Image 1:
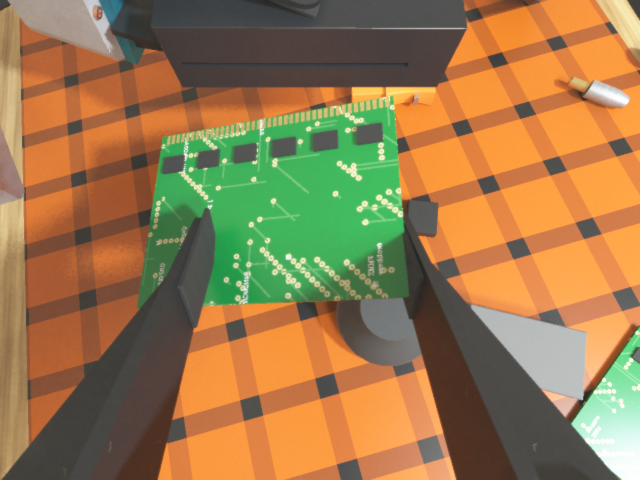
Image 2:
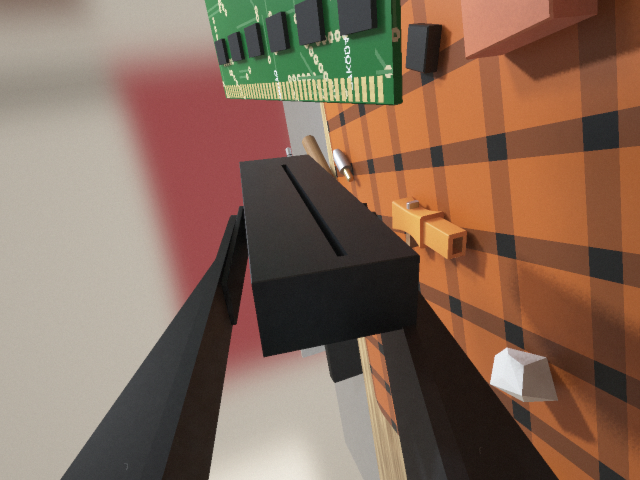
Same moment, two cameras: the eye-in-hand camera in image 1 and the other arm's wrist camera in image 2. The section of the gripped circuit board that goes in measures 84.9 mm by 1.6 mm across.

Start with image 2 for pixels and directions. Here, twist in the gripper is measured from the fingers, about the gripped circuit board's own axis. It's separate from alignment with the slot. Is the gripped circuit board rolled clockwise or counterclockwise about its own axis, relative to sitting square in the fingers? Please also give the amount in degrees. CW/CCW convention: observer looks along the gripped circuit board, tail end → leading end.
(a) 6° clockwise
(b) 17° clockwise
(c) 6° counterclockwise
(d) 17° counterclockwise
d

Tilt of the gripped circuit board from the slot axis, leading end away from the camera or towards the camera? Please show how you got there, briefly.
If it were straight, the gripped circuit board would be seen about 87° from end-on
It's seen about 86° from end-on
Its tail end leans 87 - 86 = 1° towards the camera, so its leading end points away from the camera
Answer: away

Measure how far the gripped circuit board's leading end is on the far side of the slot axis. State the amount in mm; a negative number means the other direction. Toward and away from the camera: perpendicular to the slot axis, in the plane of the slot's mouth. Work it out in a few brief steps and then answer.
Image 2: leading end at (279, 100), slot at (302, 193)
Image 1: leading end at (269, 118), slot at (295, 64)
Let g be the gap along the axis, d the offset away from image 2's camera, and s the offset to the right in image 2
s ≈ -3.6 mm
In image 2 it looks 22.4 mm out along the axis: 0.96 g + 0.29 d + 0.01 s = 22.4
In image 1 it looks -9.3 mm across the axis (right is positive): 1.0 d - 0.1 s = -9.3
Solving: g = 26.3 mm, d = -9.7 mm
Answer: -9.7

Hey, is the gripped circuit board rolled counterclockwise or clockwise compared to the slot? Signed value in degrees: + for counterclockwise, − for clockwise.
17

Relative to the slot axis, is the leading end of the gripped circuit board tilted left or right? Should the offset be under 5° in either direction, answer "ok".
ok

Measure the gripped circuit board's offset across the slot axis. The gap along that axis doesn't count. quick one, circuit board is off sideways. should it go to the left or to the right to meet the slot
to the right
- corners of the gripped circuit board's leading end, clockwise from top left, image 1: (167, 135), (386, 96), (387, 99), (170, 138)
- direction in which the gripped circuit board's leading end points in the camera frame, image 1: [0.00, -0.95, 0.31]
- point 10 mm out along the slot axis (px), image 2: (299, 159)
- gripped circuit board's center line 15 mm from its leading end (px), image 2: (267, 27)
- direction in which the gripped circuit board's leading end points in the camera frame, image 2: [0.12, 0.89, 0.44]
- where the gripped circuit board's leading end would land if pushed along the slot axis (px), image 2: (290, 205)
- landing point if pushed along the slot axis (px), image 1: (270, 55)

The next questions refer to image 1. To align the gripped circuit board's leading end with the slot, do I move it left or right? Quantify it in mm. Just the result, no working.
right, 9.5 mm

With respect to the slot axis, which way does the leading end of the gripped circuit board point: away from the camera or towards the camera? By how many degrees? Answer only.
away, 4°

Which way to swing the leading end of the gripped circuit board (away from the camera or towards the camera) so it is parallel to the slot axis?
towards
